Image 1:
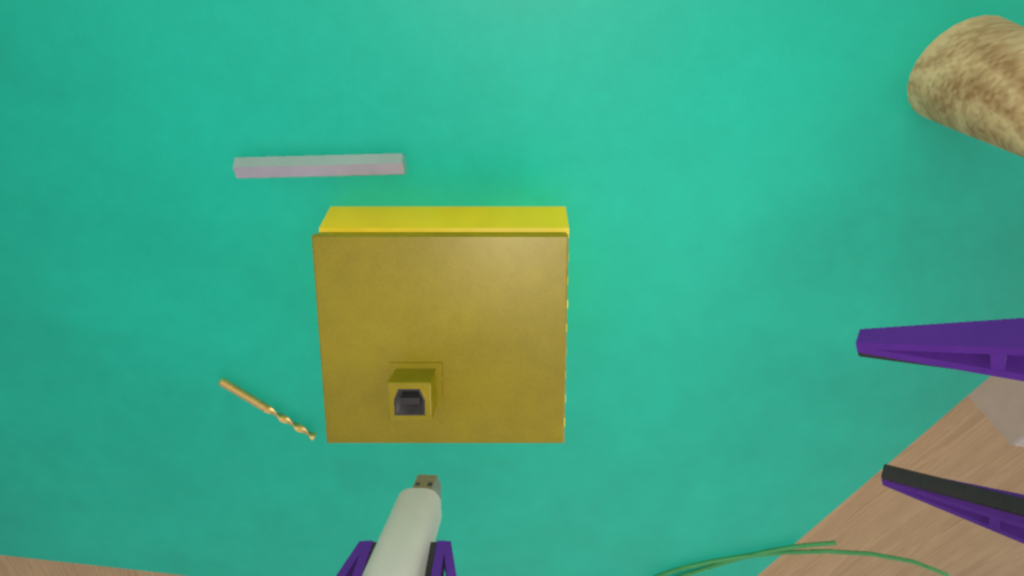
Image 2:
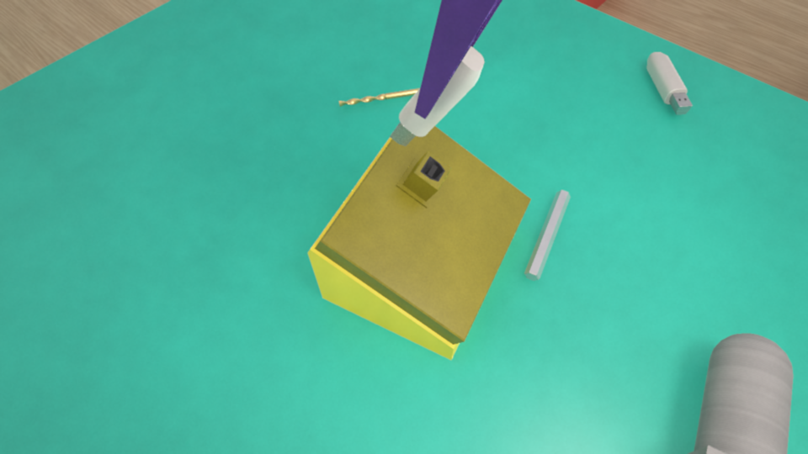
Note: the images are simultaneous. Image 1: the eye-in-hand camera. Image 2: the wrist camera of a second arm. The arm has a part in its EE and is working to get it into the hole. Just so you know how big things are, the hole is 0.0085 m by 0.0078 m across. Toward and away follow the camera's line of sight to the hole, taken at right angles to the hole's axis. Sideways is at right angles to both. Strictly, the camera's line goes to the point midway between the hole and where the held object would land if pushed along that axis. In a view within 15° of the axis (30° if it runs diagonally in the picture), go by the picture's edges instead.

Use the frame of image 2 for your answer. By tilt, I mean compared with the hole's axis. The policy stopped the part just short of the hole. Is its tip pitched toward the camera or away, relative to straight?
Its tip is pitched toward the camera.
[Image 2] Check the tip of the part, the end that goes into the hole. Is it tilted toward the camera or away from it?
Toward the camera
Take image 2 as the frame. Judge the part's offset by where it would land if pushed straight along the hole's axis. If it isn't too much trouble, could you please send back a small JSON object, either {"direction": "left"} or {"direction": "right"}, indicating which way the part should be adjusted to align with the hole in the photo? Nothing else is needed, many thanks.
{"direction": "right"}
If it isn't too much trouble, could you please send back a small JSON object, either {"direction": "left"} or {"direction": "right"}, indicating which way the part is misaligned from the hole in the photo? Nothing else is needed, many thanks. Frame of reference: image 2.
{"direction": "left"}
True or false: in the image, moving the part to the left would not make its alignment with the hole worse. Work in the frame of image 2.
False
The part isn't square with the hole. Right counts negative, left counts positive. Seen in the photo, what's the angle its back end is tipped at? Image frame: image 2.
-3°
